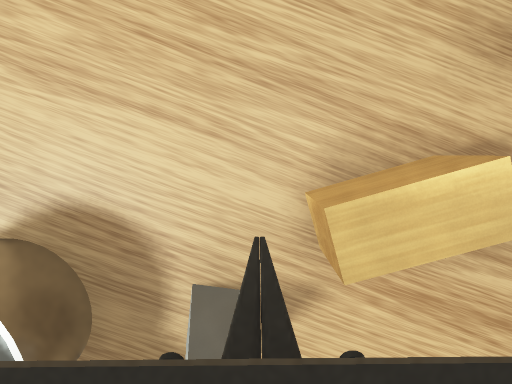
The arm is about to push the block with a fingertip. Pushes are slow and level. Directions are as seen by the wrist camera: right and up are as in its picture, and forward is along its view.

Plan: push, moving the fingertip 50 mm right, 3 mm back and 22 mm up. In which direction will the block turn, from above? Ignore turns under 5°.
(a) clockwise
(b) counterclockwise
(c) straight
a

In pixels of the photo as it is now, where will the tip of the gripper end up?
(375, 200)

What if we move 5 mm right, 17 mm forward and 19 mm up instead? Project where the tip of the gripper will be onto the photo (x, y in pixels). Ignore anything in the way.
(268, 203)

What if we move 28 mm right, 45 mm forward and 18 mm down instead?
(304, 263)
